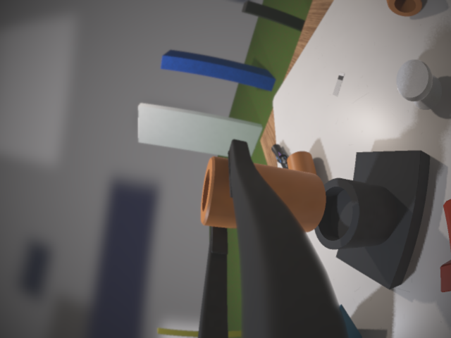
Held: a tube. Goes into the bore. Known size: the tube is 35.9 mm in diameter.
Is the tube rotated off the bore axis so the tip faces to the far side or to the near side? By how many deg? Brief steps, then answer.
If it were straight, the tube would be seen about 56° from end-on
It's seen about 56° from end-on
Its rear end leans 56 - 56 = 0°
=> 0°

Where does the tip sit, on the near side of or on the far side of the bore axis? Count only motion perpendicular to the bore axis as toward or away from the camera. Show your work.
Tip at (307, 202), bore at (333, 213)
Gap along the axis ≈ 27.3 mm
Pushed straight in, it lands at (339, 205)
Its miss has a component of 5.3 px to the near side
Scale that way ≈ 0.95 px/mm
Offset = 5.3 / 0.95 = 5.6 mm
=> near side

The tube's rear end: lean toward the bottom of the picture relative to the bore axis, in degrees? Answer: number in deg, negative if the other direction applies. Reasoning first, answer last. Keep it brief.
Tip at (307, 202)
50 mm back along its center line: (226, 193)
If it were straight, that would be at (226, 193)
The difference has a component of 0.0 px toward the top of the picture
At about 1.91 px/mm, that's 0.0 / 1.91 = 0.0 mm
Its rear end leans asin(0.0 / 50) = 0° that way
=> 0

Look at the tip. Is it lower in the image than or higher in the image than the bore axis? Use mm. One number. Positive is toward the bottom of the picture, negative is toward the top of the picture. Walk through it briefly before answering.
Tip at (307, 202), bore at (333, 213)
Gap along the axis ≈ 27.3 mm
Pushed straight in, it lands at (339, 205)
Its miss has a component of 8.2 px toward the top of the picture
Scale that way ≈ 1.48 px/mm
Offset = 8.2 / 1.48 = 5.5 mm
=> -5.5
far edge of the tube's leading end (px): (292, 201)
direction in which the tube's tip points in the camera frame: [0.97, 0.15, 0.19]
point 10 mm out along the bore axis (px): (322, 212)
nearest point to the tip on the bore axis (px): (301, 211)
